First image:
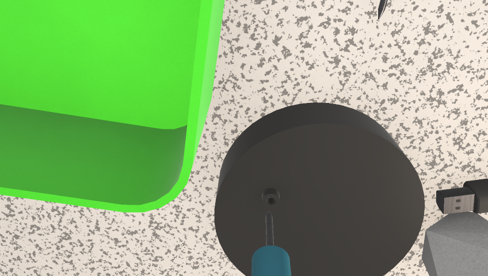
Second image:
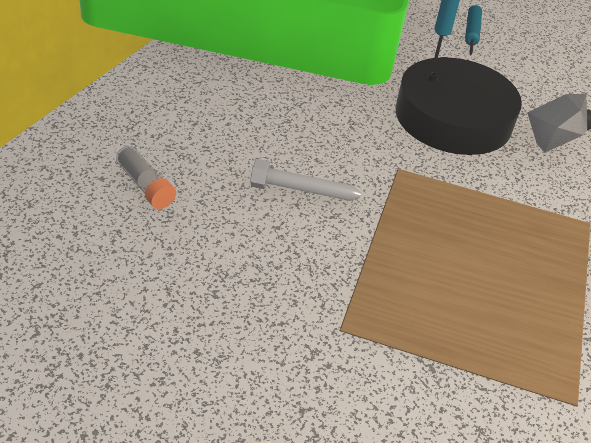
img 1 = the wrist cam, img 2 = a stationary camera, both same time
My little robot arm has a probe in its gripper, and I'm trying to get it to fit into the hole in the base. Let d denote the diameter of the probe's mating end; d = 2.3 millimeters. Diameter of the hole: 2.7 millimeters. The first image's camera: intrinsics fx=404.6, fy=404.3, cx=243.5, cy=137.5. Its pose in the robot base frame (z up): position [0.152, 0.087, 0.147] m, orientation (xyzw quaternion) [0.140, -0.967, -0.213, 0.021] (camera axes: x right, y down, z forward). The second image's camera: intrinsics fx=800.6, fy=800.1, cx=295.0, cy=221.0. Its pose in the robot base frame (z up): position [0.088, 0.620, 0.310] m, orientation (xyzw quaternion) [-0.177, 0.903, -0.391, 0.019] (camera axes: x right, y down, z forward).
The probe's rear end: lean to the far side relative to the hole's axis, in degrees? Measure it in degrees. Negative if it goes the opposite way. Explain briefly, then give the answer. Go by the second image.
If it were straight, the probe would be seen about 59° from end-on
It's seen about 58° from end-on
Its rear end leans 59 - 58 = 1° to the near side, so its tip points to the far side
Final answer: -1
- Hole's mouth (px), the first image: (271, 201)
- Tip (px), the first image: (268, 210)
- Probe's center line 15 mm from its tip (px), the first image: (269, 239)
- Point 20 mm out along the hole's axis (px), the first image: (273, 236)
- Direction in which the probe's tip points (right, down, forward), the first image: [0.03, -0.43, 0.90]
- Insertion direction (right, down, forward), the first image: [0.02, -0.42, 0.91]
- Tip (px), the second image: (434, 62)
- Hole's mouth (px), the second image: (434, 73)
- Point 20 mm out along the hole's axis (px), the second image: (441, 47)
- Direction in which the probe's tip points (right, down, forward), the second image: [-0.09, 0.70, 0.71]
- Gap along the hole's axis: 7.7 mm
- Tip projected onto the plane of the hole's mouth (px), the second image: (432, 72)
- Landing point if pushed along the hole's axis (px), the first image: (268, 198)
